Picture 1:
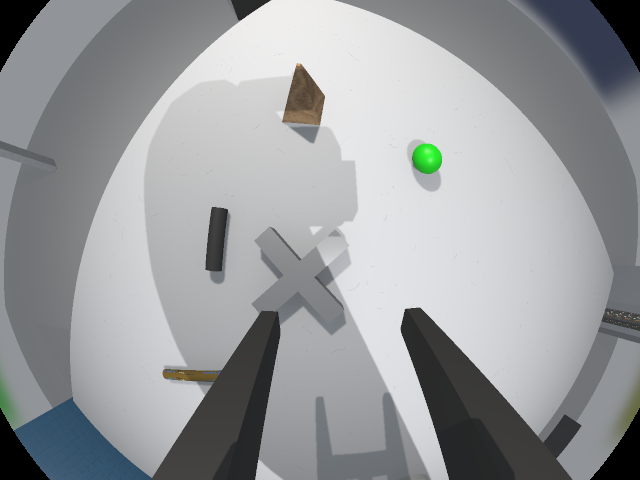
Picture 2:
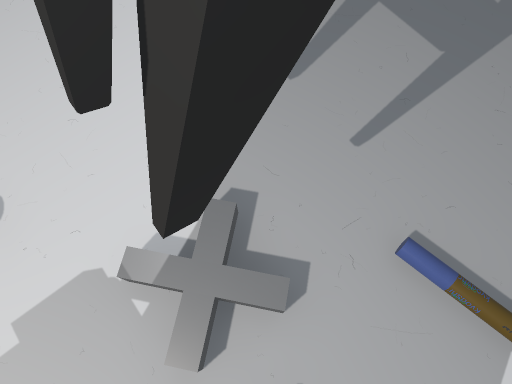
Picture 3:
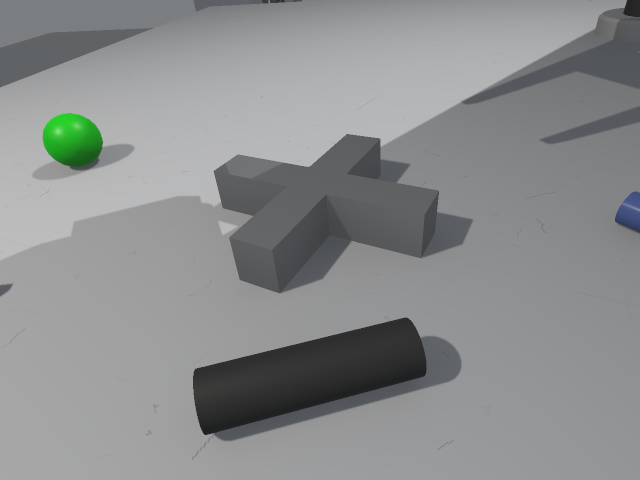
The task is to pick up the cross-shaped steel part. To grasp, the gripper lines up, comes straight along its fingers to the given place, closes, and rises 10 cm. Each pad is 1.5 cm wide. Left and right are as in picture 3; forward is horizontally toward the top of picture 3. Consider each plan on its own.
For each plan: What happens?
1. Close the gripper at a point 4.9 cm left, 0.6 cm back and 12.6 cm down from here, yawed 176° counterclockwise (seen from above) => It slips out as the fingers close.
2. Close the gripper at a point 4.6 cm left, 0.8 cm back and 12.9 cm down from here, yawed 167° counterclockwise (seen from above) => It slips out as the fingers close.
